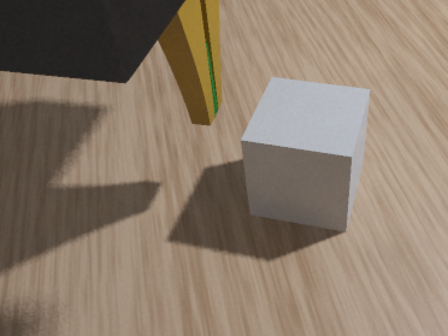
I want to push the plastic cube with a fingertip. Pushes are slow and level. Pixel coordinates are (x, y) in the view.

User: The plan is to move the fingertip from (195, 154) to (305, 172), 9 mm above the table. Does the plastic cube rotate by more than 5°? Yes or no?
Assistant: No
